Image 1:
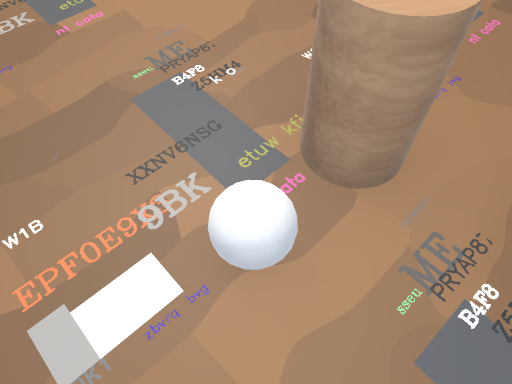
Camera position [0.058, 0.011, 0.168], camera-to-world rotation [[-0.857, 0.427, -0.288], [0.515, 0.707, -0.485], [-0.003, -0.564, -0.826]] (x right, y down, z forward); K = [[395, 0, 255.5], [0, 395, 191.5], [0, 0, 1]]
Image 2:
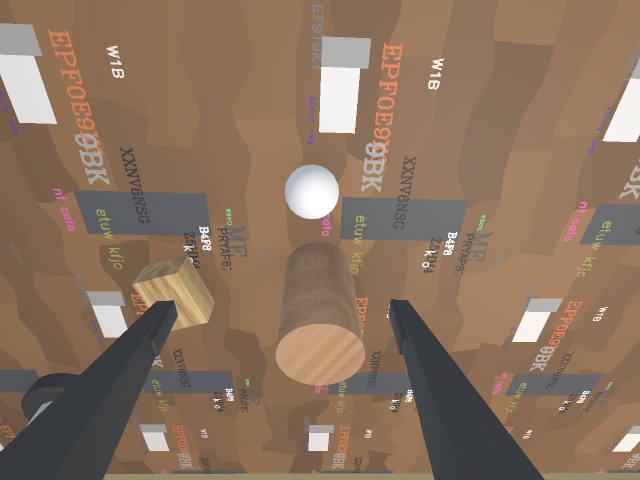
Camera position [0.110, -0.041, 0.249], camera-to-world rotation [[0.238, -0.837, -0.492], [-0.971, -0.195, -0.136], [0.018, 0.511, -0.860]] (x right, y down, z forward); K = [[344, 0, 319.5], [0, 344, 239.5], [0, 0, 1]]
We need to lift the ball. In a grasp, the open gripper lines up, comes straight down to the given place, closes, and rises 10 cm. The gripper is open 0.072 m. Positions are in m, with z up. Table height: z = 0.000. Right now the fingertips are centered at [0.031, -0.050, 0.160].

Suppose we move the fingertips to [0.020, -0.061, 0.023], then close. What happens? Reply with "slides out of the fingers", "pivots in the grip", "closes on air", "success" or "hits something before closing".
success

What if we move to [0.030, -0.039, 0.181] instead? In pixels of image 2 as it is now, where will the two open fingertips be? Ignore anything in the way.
[111, 354] and [366, 352]

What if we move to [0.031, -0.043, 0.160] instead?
[154, 303] and [369, 302]

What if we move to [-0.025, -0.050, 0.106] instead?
[206, 316] and [336, 315]

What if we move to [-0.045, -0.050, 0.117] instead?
[198, 357] and [328, 356]
